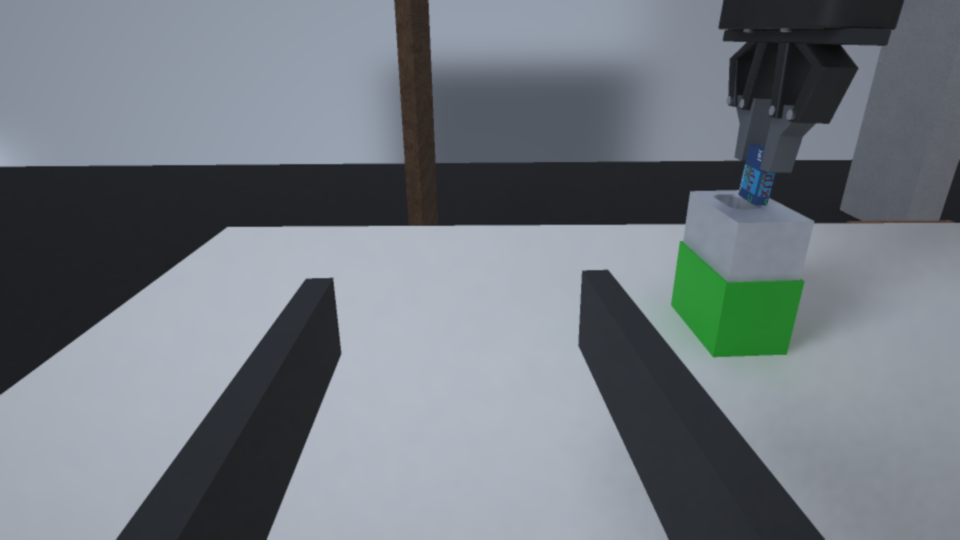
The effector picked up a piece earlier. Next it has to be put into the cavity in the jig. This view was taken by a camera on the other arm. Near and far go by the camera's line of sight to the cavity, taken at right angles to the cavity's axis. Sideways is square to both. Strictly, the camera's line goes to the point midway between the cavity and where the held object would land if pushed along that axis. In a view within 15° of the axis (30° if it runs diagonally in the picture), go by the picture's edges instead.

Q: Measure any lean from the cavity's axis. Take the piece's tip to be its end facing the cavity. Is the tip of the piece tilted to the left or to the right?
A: The tip is tilted to the left.
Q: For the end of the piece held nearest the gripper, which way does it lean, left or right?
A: right
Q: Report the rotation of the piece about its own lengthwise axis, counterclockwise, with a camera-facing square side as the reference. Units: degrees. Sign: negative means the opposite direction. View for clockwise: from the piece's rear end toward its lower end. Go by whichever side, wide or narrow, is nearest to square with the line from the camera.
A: 30
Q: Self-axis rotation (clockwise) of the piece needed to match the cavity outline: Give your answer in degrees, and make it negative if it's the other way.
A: 0
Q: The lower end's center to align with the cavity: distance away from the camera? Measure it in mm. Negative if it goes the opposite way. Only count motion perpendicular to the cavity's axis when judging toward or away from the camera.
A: -4
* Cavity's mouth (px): (736, 201)
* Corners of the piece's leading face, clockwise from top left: (737, 194), (750, 194), (768, 205), (754, 205)
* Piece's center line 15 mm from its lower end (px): (759, 172)
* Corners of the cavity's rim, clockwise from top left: (712, 195), (738, 194), (763, 208), (734, 209)
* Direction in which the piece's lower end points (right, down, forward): [-0.03, 0.91, 0.42]
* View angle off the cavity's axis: 75°
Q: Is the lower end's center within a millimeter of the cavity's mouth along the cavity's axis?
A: Yes
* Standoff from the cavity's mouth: 1 mm
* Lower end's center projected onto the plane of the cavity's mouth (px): (752, 200)
